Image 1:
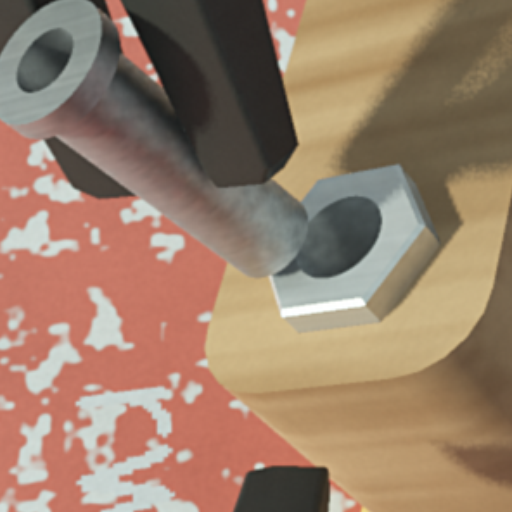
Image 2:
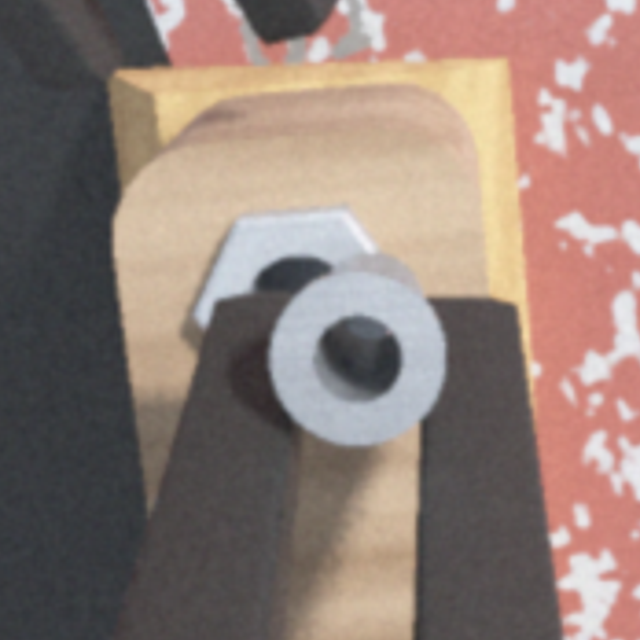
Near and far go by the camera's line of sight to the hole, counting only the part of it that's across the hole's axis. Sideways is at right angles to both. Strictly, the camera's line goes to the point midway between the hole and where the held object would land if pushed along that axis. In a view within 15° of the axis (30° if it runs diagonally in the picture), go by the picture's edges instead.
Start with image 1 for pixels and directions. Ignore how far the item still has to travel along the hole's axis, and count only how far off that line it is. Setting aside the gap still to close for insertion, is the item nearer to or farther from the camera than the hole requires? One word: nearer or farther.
farther
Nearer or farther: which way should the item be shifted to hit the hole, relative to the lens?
Nearer
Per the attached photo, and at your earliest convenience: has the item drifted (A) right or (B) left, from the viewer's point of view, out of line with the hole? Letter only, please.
B
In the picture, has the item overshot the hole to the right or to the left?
It has overshot to the left.
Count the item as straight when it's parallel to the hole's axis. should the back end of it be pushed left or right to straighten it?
right
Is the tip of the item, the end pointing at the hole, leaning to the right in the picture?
Yes
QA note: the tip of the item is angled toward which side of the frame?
Right
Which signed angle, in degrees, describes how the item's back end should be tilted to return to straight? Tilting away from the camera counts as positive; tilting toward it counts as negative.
+4°
